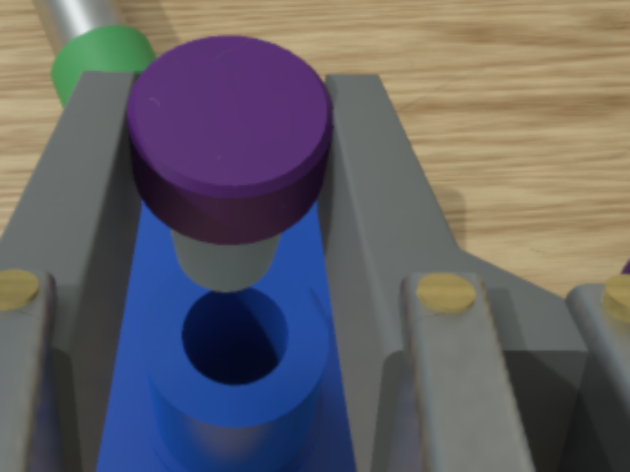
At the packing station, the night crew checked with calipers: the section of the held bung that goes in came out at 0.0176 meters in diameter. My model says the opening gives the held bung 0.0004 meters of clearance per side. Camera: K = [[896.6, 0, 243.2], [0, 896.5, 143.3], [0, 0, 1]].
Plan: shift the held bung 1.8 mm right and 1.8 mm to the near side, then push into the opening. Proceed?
Yes. It's already straight, so go ahead.

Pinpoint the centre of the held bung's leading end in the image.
(225, 247)

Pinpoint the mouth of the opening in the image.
(235, 333)

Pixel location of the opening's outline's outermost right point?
(288, 334)

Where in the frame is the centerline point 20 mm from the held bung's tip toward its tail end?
(228, 170)

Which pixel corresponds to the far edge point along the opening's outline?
(235, 285)

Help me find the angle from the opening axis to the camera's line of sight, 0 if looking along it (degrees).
24°

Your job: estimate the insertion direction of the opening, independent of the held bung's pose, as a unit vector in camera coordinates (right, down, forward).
[-0.02, 0.58, 0.81]

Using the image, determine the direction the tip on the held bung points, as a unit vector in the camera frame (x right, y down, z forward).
[-0.04, 0.59, 0.80]

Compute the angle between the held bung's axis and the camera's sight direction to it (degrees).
30°

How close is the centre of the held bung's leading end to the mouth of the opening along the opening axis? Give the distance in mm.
27.0 mm

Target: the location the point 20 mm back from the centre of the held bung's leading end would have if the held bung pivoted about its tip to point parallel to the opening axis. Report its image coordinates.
(225, 172)

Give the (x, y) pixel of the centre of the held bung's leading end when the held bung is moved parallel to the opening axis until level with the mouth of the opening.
(225, 323)
